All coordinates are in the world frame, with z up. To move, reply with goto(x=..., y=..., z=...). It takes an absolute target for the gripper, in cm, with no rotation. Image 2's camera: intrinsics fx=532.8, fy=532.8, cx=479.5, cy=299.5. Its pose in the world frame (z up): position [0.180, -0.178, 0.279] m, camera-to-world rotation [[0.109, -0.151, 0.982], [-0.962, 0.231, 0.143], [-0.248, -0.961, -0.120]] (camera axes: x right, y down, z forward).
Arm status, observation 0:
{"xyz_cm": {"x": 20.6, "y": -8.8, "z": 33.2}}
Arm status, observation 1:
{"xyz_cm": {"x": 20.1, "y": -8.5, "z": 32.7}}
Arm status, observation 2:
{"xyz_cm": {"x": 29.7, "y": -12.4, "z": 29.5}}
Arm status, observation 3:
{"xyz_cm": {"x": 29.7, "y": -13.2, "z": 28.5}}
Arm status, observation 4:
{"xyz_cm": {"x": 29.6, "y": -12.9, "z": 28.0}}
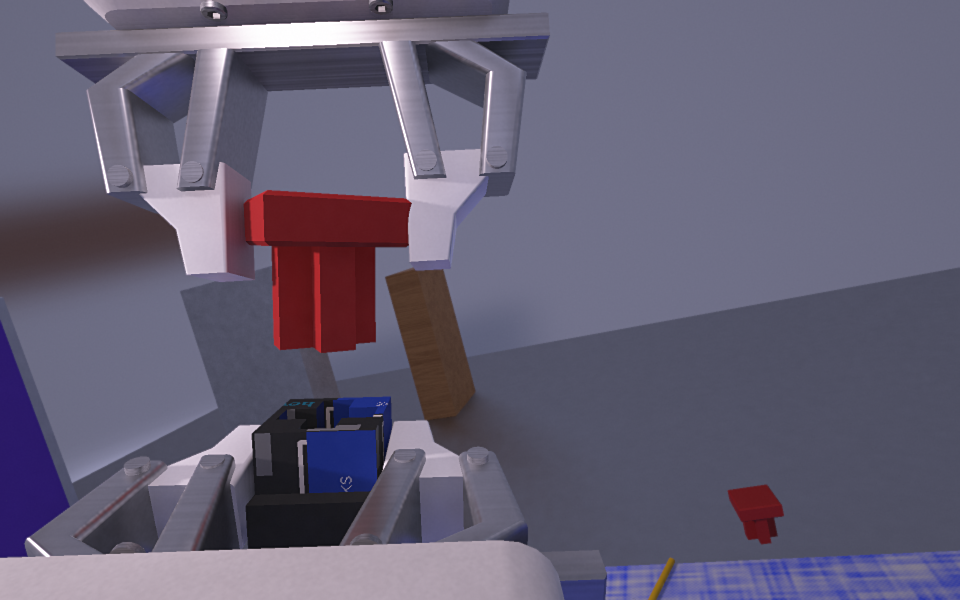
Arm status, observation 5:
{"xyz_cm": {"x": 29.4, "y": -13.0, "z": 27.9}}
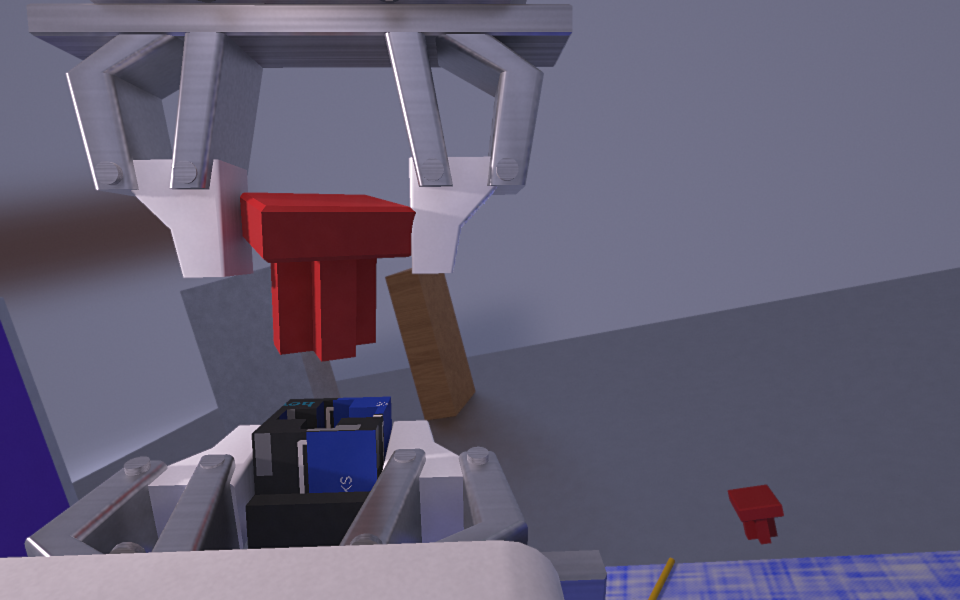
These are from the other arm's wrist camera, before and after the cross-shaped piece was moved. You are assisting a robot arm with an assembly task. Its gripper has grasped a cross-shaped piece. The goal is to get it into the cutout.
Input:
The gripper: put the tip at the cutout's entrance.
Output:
goto(x=29.3, y=-12.6, z=26.3)
